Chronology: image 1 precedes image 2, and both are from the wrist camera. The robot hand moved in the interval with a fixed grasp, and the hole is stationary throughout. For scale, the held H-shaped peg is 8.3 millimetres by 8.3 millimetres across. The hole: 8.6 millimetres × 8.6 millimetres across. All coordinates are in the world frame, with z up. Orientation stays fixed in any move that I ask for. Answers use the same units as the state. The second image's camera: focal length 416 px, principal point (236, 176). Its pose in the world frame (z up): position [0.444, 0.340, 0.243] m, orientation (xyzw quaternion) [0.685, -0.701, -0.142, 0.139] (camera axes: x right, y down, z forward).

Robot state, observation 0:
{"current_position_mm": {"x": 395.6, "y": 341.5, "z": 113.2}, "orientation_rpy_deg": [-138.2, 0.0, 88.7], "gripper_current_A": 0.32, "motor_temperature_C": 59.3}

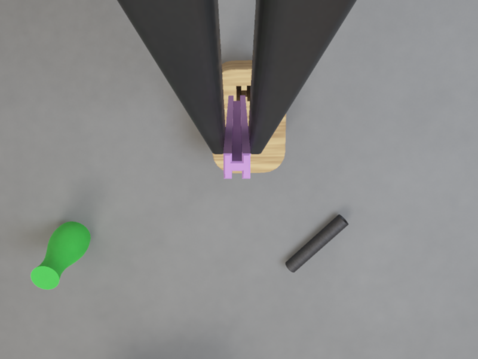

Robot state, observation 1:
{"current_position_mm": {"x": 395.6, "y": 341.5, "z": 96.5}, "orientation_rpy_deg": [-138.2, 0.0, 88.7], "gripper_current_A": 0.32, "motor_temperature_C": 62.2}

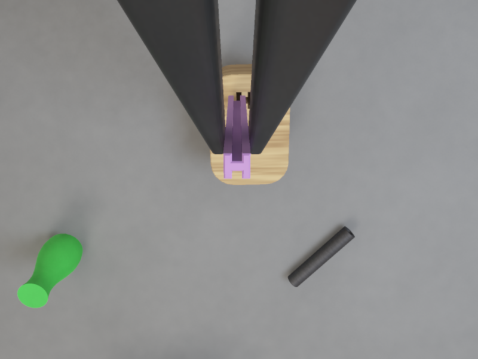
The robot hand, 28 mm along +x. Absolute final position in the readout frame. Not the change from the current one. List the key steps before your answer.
Now at {"x": 395.6, "y": 341.5, "z": 96.5}
Move by {"x": 28.0, "y": 0.0, "z": 0.0}
x: 395.6 + 28.0 = 423.6
y: 341.5 + 0.0 = 341.5
z: 96.5 + 0.0 = 96.5
Final answer: {"x": 423.6, "y": 341.5, "z": 96.5}
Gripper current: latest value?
0.32 A
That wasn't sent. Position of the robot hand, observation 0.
{"x": 395.6, "y": 341.5, "z": 113.2}
